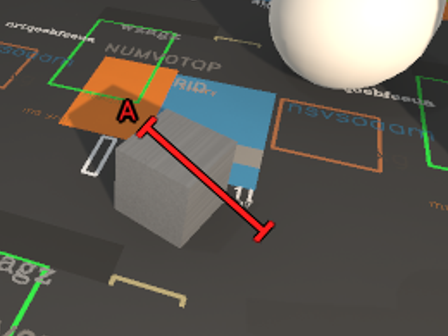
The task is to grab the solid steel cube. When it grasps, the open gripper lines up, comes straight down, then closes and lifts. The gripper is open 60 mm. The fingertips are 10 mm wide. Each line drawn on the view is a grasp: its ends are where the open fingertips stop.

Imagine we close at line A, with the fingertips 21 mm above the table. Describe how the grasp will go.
It's held firmly, and lifts cleanly.
